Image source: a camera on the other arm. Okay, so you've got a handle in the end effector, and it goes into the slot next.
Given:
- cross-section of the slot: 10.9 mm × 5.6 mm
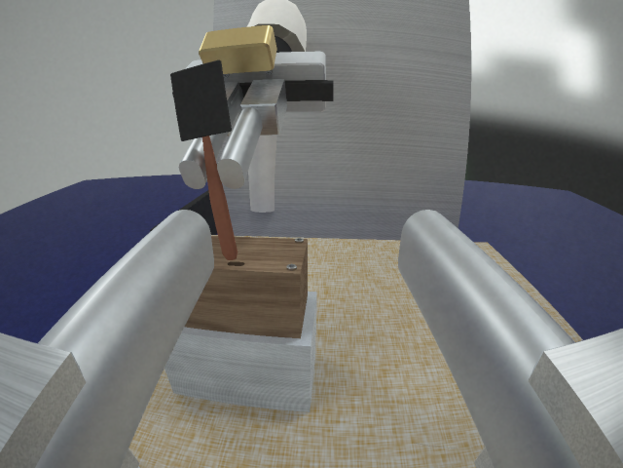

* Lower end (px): (231,259)
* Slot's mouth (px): (235,263)
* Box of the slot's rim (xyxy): [227, 261, 244, 266]
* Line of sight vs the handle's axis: 68 degrees
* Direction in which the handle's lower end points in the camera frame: [0.13, 0.93, 0.35]
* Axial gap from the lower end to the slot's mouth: 3 mm
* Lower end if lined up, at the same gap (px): (235,259)
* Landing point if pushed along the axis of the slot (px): (232,264)
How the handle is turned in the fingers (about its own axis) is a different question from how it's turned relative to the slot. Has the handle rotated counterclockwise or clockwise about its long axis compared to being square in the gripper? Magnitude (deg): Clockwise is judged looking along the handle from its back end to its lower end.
Unclear from this view: probably between 18 degrees clockwise and 12 degrees counterclockwise. I'd look again from closer, or from another side.
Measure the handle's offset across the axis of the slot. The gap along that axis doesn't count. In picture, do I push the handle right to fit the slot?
Yes
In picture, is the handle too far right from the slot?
No
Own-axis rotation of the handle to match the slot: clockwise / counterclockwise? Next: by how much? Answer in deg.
Unclear from this view: probably between 12 degrees clockwise and 17 degrees counterclockwise. A closer look or another angle would help.
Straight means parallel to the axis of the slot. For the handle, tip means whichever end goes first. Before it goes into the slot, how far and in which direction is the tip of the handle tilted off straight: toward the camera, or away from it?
2° toward the camera
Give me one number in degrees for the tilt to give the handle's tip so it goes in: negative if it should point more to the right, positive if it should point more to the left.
+7°
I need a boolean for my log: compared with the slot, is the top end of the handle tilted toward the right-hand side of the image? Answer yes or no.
no
